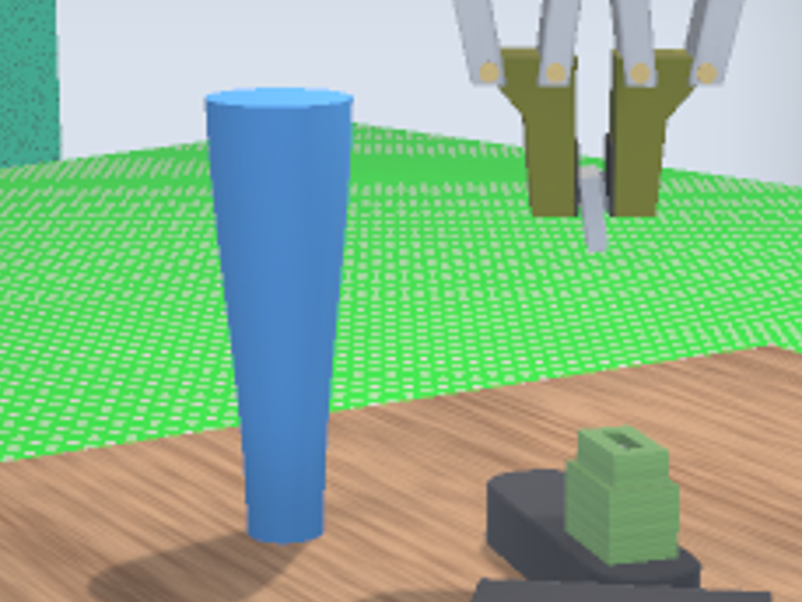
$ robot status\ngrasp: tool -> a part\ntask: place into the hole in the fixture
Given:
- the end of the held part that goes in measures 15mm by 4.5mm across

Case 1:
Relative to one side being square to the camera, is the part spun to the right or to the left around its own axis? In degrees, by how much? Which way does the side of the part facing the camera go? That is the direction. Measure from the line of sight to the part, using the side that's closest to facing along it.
Right, 3°

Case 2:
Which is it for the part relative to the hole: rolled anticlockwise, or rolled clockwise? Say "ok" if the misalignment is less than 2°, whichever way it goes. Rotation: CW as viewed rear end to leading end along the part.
Clockwise

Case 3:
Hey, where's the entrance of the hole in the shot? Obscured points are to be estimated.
[622, 440]

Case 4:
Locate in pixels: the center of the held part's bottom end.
[596, 245]

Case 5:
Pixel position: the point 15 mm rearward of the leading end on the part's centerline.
[588, 183]

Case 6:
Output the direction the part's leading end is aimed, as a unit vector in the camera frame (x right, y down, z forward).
[0.14, 0.95, 0.27]

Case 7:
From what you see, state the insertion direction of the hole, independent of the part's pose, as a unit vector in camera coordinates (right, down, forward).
[-0.01, 0.96, 0.27]

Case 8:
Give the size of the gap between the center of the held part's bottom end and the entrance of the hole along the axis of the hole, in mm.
46.1 mm

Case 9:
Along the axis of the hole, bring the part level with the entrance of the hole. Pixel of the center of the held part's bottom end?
[592, 435]
